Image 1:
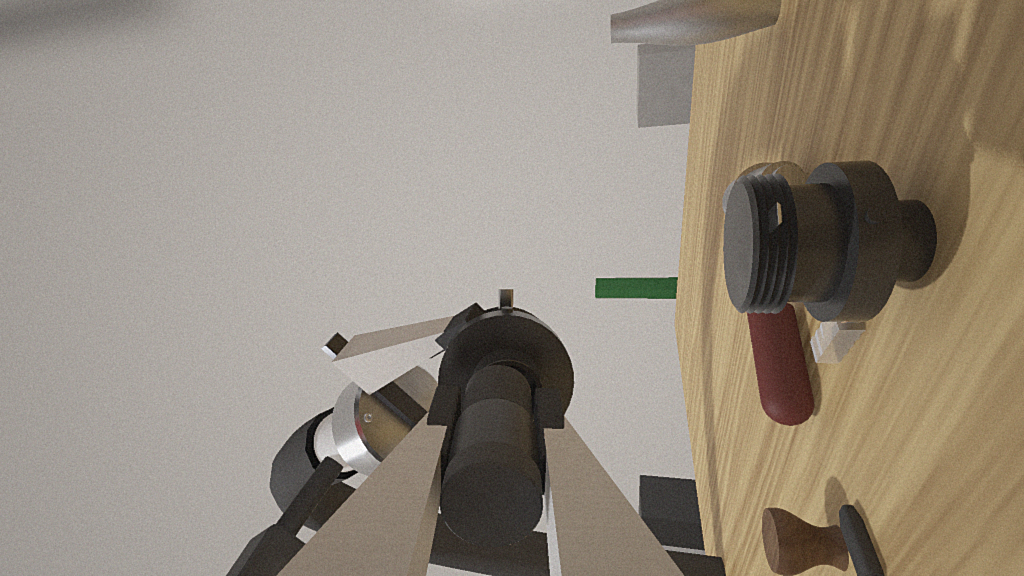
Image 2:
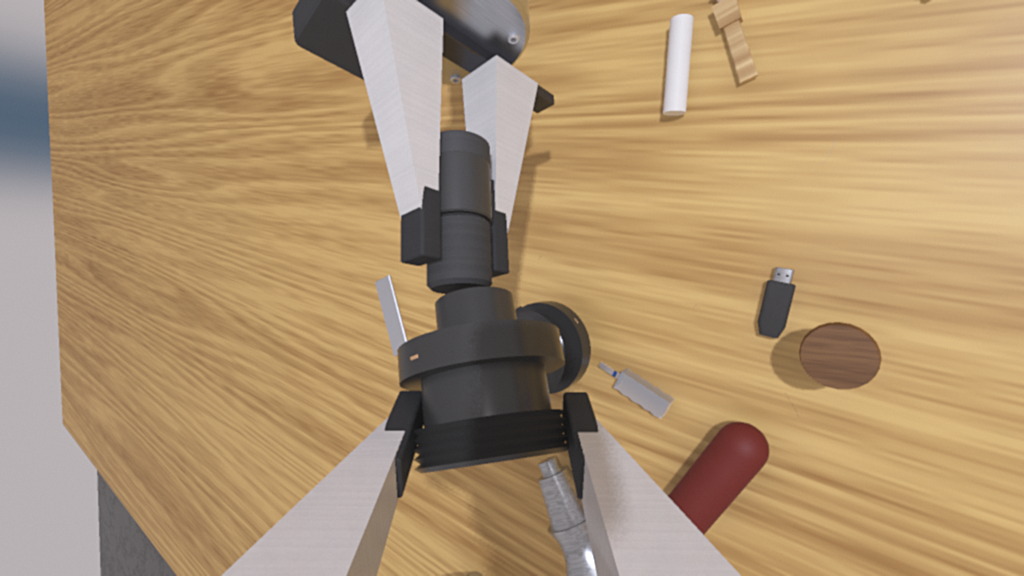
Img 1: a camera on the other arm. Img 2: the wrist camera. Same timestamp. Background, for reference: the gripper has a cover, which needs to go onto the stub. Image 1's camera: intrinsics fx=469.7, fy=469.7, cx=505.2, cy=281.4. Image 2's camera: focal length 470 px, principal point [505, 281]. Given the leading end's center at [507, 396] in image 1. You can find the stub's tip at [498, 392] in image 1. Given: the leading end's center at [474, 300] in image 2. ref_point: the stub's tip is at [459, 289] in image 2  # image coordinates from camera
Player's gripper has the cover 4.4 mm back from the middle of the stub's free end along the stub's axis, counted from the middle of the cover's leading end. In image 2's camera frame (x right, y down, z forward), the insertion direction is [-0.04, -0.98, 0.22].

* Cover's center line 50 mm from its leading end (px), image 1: [504, 358]
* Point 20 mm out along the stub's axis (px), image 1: [500, 367]
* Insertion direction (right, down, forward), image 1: [-0.02, 0.28, -0.96]
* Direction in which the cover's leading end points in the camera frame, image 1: [0.02, 0.12, -0.99]
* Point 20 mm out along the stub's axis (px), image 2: [461, 344]
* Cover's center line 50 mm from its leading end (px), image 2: [492, 446]
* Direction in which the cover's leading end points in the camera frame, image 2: [-0.14, -0.93, 0.35]
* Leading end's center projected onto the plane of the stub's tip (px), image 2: [473, 288]
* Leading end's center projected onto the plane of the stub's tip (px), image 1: [507, 402]
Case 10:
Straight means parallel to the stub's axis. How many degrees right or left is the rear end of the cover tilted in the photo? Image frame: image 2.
4.9° right.
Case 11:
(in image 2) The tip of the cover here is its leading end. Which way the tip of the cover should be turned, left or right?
It should be turned to the right.
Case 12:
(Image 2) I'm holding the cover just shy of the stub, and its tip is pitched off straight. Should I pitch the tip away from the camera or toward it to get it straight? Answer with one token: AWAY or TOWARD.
TOWARD
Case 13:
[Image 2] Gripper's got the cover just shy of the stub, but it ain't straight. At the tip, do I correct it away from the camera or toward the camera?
Toward
